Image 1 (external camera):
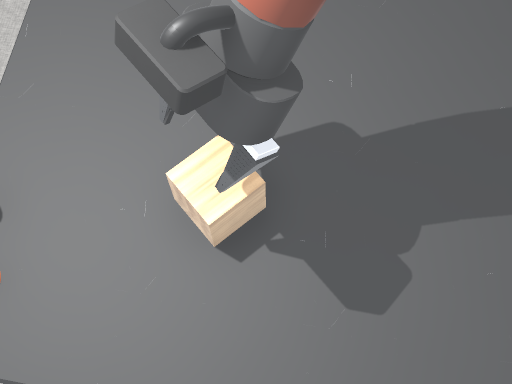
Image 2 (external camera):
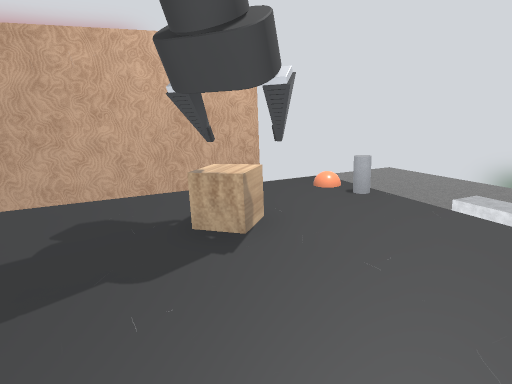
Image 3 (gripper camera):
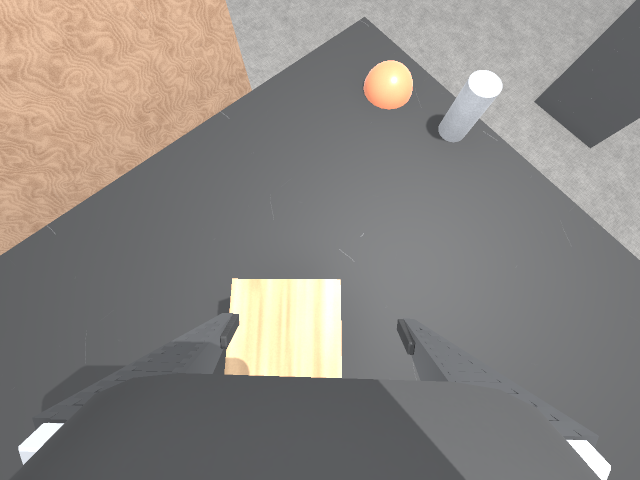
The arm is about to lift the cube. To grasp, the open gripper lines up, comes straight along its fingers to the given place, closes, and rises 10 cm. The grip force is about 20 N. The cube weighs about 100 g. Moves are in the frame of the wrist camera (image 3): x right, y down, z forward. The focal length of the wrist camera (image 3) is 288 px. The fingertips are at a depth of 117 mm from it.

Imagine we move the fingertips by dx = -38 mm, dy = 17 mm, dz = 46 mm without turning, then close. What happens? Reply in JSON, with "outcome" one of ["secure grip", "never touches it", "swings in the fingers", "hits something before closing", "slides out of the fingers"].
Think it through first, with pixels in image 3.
Open fingertips: [195, 326] and [308, 330]
Their height above the table: 33 mm
Way in: a finger hits the cube at [310, 366].
Answer: {"outcome": "hits something before closing"}
